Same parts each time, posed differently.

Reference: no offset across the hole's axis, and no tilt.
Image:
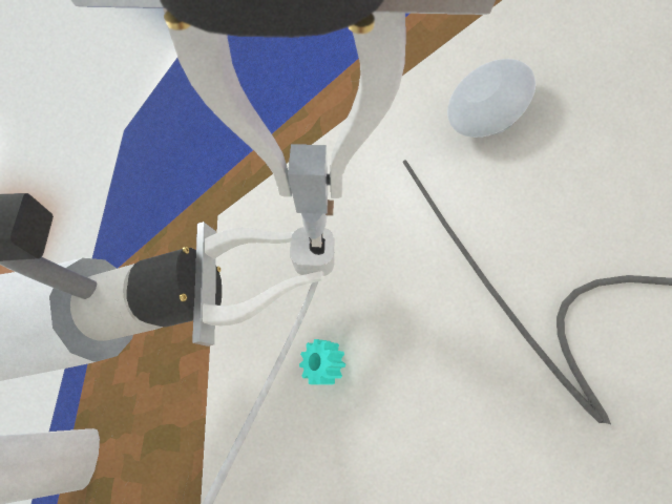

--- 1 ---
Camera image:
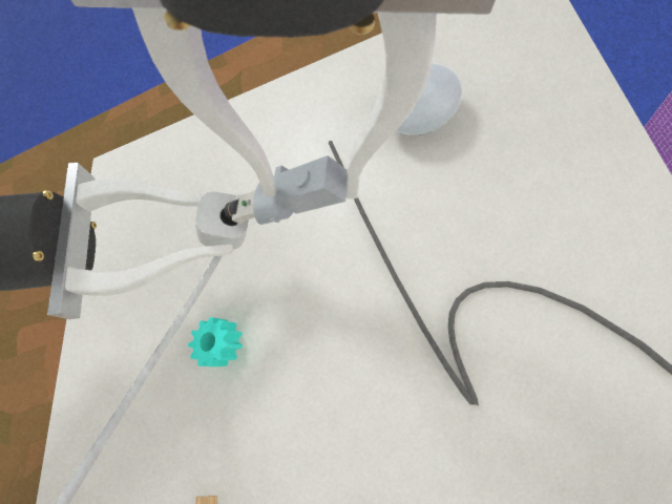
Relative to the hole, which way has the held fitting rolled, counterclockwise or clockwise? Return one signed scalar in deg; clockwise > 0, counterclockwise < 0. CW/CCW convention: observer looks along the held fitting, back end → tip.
0
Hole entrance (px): [231, 215]
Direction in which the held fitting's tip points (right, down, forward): [-0.78, 0.10, 0.62]

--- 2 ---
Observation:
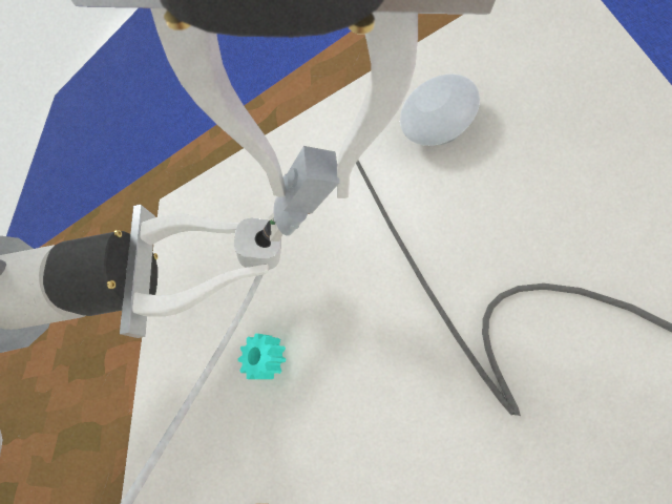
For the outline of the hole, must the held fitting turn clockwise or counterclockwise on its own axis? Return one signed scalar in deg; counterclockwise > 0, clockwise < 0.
-10
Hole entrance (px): [264, 238]
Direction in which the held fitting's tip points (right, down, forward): [-0.44, 0.32, 0.84]

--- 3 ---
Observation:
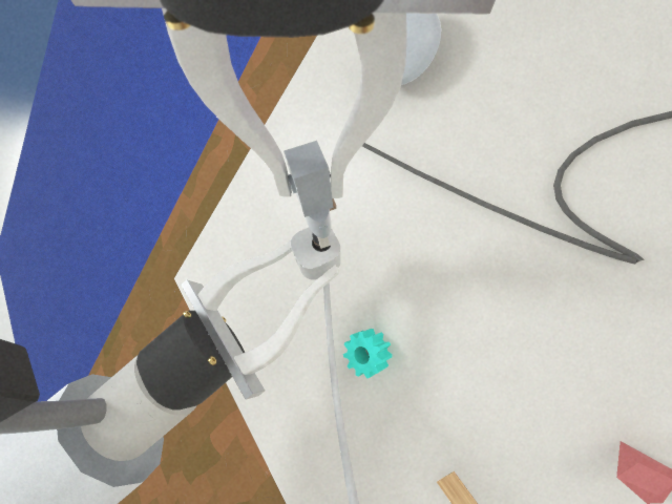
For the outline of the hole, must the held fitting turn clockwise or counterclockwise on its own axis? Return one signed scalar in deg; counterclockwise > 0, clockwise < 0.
6
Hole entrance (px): [321, 242]
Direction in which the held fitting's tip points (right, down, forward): [0.05, 0.40, 0.91]
